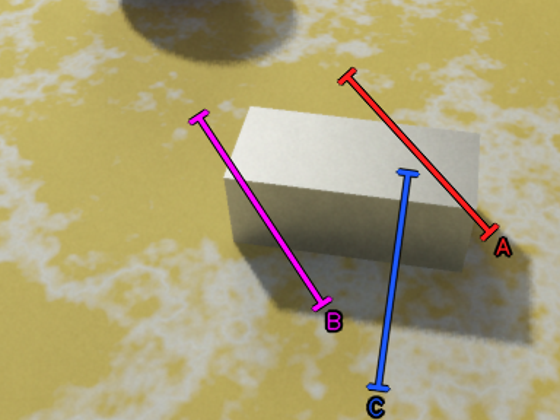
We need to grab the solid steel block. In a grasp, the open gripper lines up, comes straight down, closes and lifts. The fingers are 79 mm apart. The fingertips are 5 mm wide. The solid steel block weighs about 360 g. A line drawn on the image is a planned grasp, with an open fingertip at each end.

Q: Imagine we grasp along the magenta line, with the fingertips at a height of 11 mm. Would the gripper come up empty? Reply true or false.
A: true
